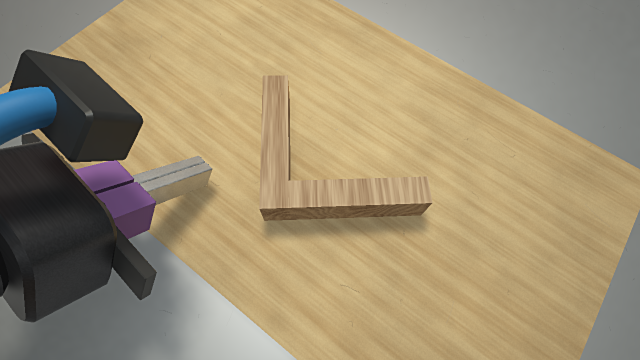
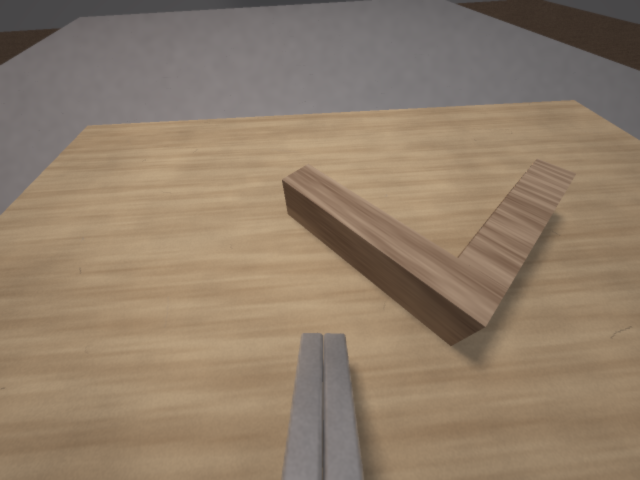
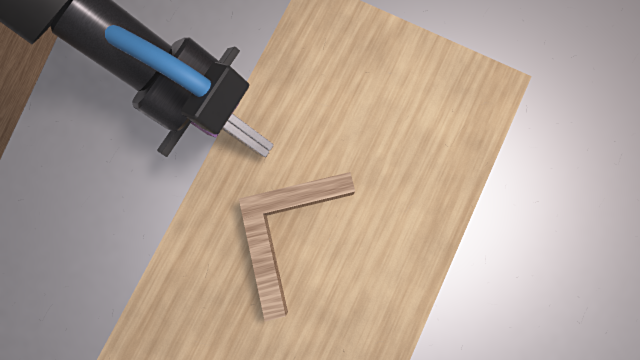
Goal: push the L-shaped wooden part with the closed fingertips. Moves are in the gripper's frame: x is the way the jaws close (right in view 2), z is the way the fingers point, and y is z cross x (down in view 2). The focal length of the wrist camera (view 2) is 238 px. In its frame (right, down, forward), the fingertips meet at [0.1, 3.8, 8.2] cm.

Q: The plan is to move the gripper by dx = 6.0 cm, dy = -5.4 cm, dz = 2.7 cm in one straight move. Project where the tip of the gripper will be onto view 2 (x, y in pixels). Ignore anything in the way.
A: [478, 184]

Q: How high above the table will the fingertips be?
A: 4.0 cm

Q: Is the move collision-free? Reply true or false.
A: false
